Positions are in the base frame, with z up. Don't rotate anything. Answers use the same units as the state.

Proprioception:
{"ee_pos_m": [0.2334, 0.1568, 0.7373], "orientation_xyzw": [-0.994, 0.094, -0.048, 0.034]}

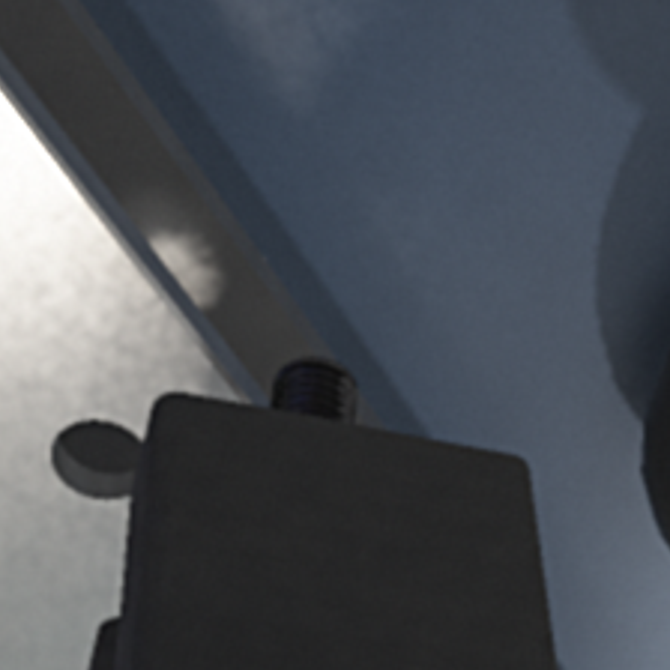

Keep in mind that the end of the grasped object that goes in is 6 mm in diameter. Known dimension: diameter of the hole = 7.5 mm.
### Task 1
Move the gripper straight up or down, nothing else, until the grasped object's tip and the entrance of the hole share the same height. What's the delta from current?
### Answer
[0.0000, 0.0000, -0.0022]
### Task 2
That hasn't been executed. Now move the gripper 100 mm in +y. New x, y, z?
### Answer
[0.2334, 0.2568, 0.7373]
